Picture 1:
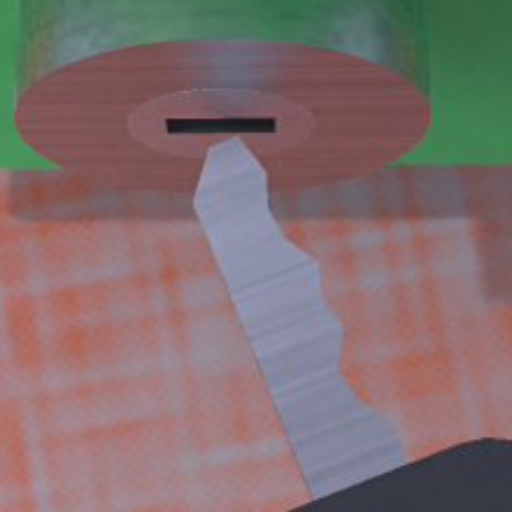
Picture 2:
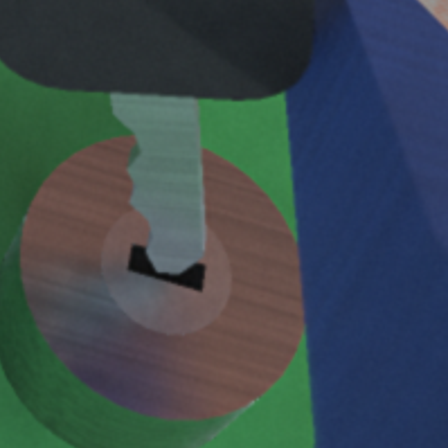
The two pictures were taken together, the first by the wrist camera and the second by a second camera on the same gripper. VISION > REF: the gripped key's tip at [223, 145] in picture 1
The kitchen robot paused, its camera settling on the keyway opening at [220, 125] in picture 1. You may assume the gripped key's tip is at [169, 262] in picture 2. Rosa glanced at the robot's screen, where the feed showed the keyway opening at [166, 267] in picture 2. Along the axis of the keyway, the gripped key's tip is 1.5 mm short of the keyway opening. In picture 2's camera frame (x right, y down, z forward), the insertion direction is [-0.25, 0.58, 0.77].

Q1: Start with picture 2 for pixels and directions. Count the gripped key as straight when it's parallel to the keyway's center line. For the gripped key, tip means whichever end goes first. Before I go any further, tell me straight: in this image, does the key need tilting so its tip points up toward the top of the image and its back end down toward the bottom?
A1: Yes
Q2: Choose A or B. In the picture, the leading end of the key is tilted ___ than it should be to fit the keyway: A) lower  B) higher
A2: A
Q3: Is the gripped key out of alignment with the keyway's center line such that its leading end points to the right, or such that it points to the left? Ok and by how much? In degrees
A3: 20° right
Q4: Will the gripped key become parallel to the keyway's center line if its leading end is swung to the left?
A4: Yes
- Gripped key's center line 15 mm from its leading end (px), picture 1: [307, 350]
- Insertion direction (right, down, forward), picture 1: [0.02, -0.98, 0.22]
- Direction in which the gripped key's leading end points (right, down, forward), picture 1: [-0.36, -0.93, 0.10]
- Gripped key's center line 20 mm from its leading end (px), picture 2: [156, 118]
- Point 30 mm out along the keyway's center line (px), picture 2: [289, 108]
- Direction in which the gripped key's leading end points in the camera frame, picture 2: [0.10, 0.74, 0.66]
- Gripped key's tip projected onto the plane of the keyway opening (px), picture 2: [164, 269]
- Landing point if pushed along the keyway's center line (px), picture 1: [223, 124]
